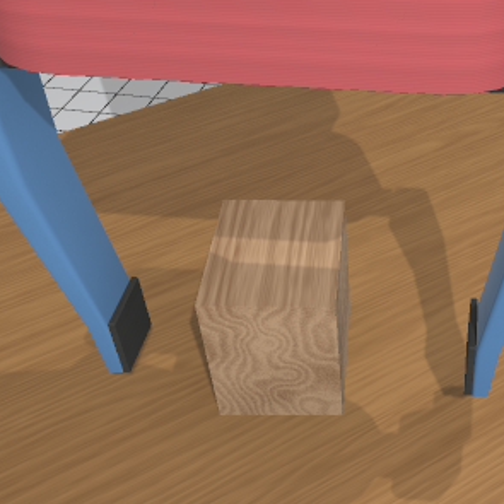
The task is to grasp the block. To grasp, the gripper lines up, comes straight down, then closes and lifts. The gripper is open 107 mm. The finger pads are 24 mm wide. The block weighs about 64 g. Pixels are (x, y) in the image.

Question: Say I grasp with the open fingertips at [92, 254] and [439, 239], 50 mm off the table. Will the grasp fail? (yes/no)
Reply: yes
